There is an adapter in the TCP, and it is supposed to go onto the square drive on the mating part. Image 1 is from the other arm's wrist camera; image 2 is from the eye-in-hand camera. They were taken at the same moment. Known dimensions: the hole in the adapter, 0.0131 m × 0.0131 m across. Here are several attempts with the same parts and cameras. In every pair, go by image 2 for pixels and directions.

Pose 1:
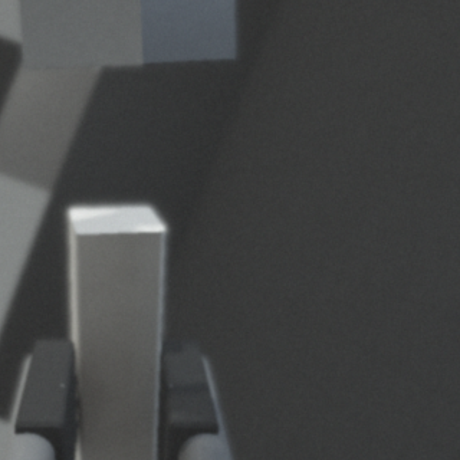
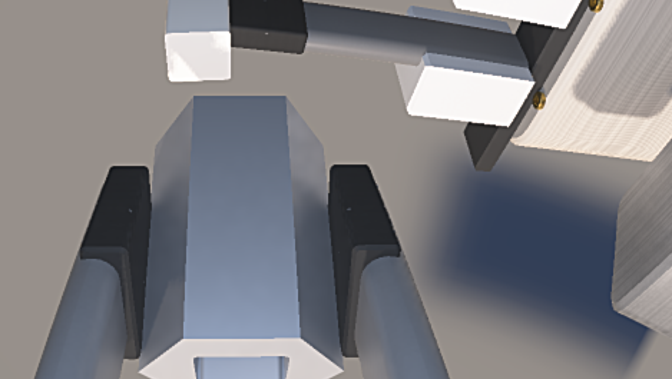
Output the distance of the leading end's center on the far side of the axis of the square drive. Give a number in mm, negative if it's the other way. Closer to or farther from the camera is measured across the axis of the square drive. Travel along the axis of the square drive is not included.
0.2
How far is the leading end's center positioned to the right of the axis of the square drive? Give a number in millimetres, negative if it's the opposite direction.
7.2
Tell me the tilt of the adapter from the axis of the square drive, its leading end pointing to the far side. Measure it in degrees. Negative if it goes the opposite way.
-3
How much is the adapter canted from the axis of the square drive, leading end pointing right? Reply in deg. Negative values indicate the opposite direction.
2
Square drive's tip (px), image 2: (198, 57)

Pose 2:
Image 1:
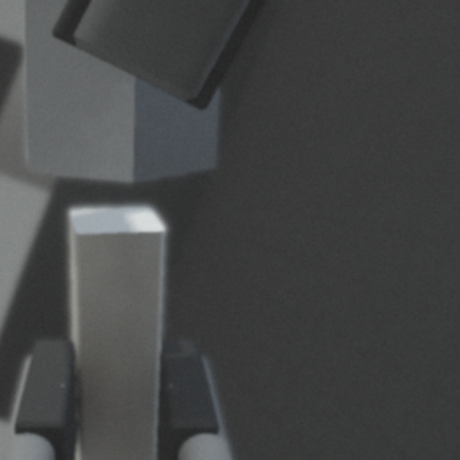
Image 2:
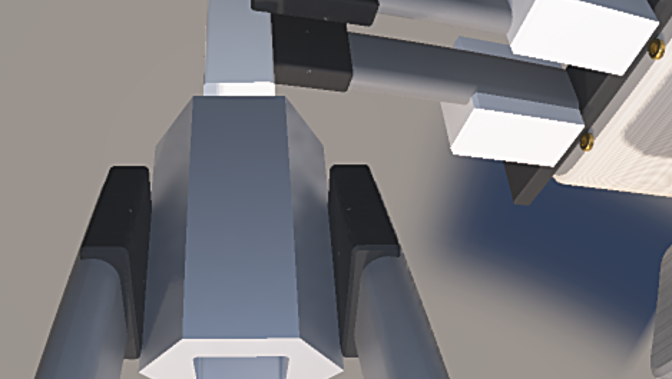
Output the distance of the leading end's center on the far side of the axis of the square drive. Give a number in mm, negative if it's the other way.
0.0
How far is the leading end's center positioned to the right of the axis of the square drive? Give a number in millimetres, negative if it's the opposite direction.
0.0
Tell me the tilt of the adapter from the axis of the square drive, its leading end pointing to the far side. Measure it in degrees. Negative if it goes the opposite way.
0
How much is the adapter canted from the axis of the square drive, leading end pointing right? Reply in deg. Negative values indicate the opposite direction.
0
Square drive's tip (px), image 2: (239, 106)

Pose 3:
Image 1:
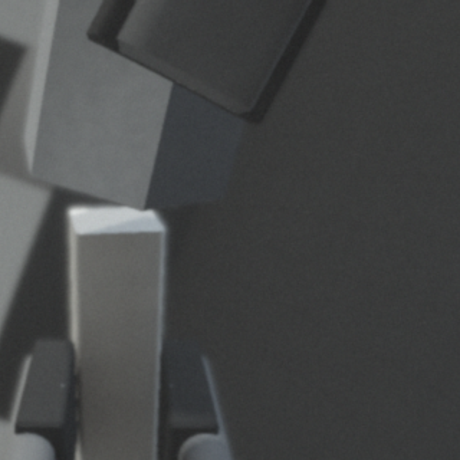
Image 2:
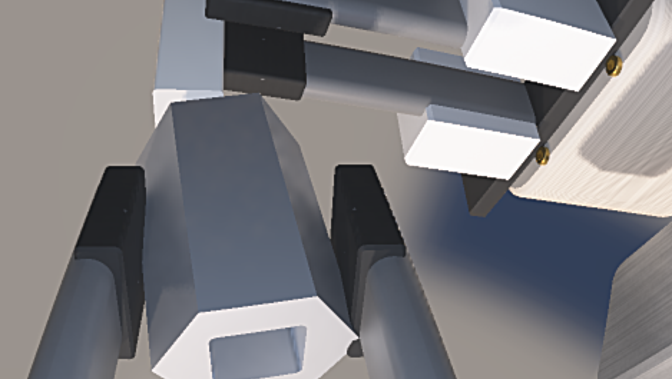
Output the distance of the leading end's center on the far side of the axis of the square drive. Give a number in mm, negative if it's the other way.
0.1
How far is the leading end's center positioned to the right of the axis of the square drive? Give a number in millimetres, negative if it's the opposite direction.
5.6
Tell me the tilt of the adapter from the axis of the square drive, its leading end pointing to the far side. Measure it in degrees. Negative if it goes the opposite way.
9
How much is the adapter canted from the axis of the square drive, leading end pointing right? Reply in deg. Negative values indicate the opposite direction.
-8
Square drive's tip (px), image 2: (188, 113)

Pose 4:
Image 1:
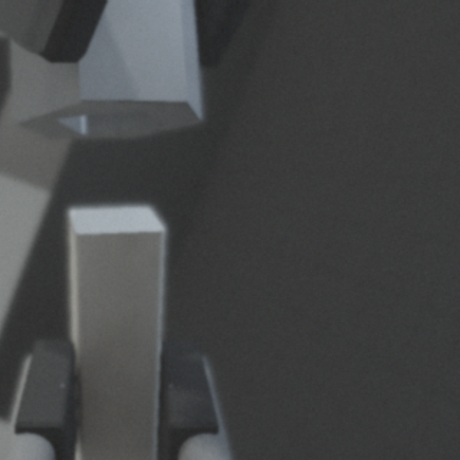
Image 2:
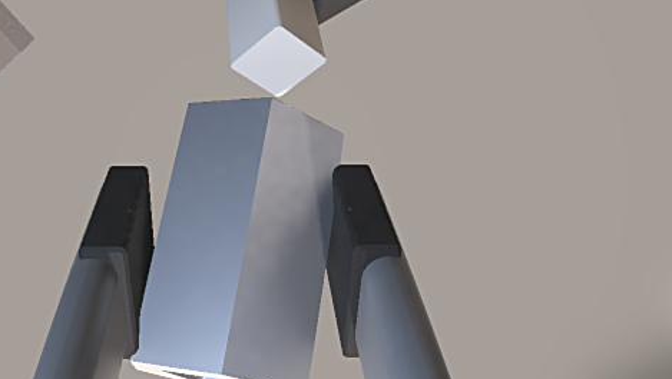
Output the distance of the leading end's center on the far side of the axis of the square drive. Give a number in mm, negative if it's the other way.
3.7
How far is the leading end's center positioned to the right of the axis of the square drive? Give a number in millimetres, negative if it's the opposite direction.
-4.6
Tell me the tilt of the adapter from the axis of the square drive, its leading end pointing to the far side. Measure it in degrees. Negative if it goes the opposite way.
-14
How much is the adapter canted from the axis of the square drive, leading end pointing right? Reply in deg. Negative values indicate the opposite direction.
15
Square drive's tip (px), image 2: (278, 63)

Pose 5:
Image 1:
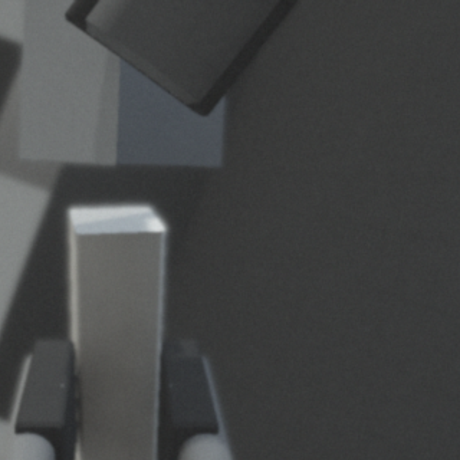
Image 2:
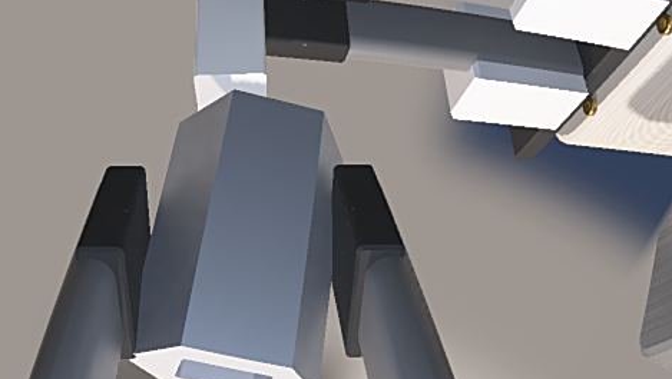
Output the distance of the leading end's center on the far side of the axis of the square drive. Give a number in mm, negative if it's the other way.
-0.1
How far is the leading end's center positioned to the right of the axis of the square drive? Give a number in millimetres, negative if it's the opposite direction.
5.4
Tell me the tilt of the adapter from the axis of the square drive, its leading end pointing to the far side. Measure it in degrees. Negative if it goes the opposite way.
3
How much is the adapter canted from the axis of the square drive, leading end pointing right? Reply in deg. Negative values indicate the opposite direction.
10
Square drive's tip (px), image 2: (231, 95)
